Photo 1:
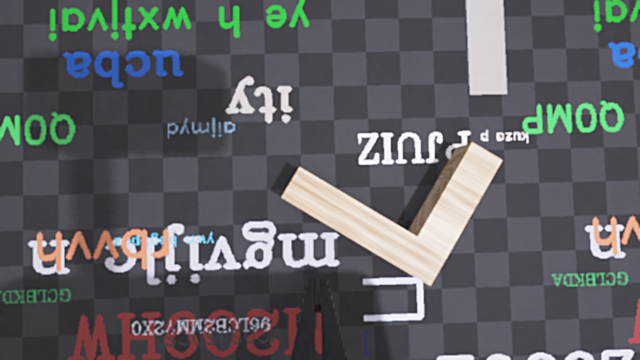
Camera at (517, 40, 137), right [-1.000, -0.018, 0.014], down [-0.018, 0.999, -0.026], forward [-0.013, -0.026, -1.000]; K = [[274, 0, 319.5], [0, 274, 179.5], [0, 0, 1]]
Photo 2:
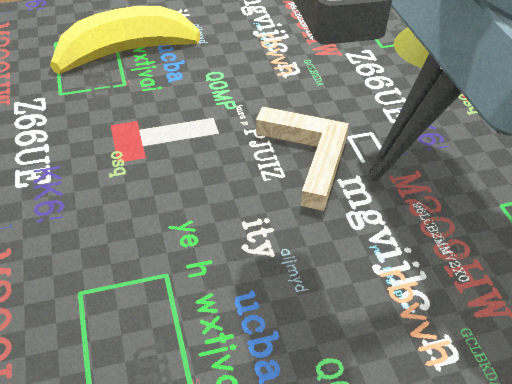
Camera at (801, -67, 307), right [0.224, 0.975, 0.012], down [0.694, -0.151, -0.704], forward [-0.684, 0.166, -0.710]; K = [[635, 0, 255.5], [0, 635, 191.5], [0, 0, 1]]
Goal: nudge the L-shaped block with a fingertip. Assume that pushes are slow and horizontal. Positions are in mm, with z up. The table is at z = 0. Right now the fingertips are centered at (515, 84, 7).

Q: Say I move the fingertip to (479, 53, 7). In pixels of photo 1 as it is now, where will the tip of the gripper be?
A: (394, 217)

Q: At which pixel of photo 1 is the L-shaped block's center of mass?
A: (397, 213)

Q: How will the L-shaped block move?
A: It slides along with almost no turn.
